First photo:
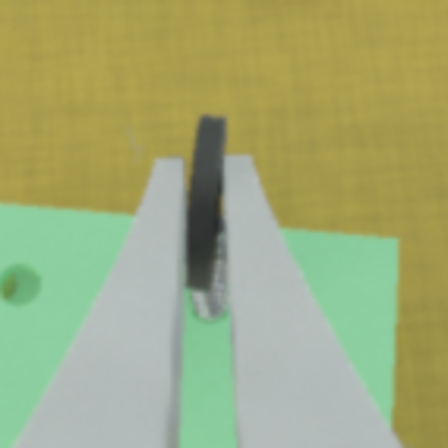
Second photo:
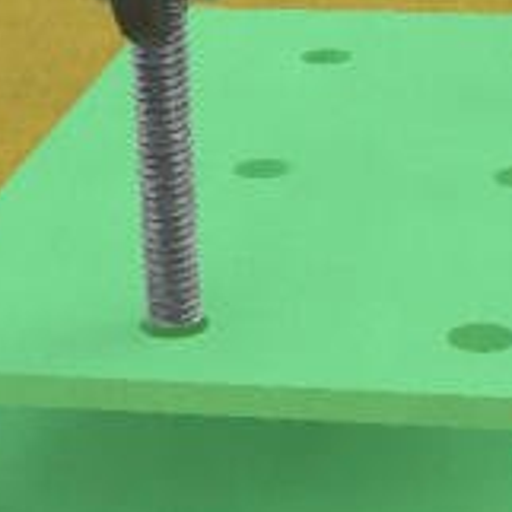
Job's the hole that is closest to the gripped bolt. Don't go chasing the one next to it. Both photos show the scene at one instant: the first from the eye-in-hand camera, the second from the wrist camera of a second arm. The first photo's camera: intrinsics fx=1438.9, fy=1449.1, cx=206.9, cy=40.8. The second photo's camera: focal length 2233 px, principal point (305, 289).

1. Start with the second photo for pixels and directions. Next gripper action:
It's lined up and straight, so push it straight in.
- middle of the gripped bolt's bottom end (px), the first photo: (210, 302)
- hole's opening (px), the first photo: (210, 302)
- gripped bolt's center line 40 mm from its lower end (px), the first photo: (205, 187)
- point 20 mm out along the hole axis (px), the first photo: (208, 250)
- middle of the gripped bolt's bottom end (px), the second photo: (174, 317)
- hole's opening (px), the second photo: (174, 324)
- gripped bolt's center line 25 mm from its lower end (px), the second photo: (158, 40)
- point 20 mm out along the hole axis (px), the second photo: (162, 104)
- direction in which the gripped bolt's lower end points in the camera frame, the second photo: [0.03, 0.92, 0.38]
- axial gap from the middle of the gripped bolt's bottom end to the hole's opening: 0.5 mm
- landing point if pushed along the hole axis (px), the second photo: (174, 323)
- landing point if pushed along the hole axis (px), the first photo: (210, 303)
